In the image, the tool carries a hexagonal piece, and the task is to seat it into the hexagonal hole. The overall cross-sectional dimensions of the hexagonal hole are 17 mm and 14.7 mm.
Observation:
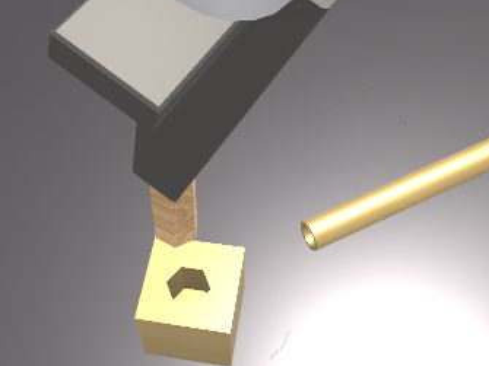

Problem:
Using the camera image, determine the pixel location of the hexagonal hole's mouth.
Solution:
(188, 285)
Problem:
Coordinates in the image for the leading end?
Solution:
(176, 229)
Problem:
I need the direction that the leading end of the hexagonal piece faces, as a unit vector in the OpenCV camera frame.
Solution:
[0.04, 0.63, 0.77]
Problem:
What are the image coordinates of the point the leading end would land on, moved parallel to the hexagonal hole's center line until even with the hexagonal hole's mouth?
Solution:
(184, 285)
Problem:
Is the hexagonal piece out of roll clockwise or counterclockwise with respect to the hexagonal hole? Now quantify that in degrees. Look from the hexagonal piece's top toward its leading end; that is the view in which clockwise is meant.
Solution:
Clockwise, 22.7°
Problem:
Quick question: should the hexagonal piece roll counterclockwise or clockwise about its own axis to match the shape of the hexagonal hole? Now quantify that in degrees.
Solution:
Counterclockwise, 22.7°
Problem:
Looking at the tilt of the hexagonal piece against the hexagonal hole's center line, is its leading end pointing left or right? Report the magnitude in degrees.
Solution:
Left, 1.7°
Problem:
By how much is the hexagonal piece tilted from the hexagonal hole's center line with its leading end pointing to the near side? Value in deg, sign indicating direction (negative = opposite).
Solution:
5.1
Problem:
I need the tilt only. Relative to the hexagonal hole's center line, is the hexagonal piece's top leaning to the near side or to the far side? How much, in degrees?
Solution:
Far side, 5.1°
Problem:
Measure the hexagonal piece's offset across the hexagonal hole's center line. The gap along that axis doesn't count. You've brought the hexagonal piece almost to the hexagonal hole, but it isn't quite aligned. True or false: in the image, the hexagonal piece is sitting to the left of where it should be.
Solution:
True
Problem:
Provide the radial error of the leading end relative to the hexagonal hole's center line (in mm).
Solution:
1 mm
